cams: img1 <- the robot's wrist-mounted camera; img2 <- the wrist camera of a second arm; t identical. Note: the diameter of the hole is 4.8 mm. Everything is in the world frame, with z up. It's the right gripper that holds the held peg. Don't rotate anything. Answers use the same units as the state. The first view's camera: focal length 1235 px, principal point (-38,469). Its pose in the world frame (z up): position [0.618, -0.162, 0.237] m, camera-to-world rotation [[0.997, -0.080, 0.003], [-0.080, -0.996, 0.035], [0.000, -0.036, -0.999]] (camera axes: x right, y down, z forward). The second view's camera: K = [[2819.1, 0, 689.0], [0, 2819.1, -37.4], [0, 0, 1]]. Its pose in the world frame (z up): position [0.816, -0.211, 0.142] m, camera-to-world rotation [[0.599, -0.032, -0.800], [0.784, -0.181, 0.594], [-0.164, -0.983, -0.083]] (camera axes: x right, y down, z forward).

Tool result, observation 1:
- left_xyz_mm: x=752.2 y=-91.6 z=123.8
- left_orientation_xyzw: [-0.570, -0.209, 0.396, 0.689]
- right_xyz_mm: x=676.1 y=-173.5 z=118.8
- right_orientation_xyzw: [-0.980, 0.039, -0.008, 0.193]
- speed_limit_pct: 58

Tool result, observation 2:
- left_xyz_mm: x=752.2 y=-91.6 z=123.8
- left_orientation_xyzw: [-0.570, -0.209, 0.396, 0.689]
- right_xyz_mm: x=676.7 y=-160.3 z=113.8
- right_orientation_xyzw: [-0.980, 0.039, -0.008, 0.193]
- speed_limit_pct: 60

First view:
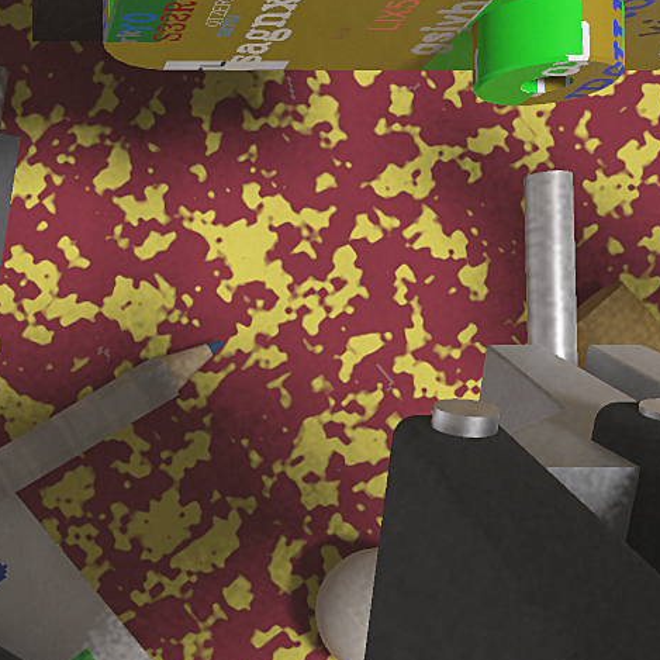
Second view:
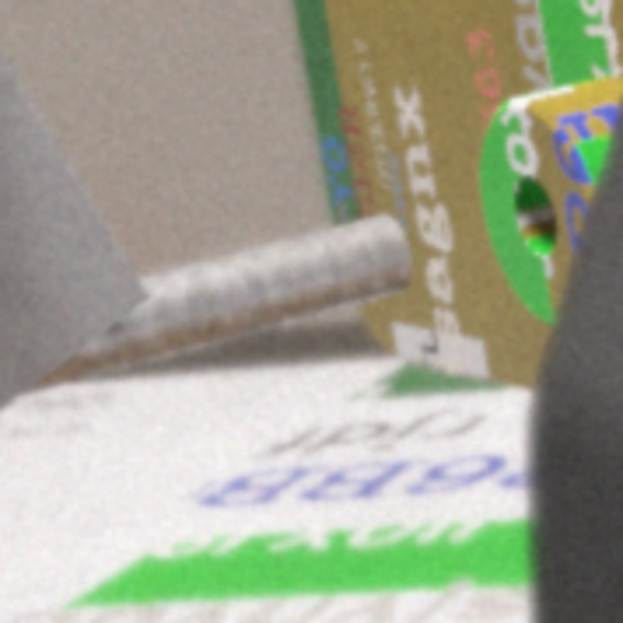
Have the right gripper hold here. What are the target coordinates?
x=676.7 y=-160.3 z=113.8
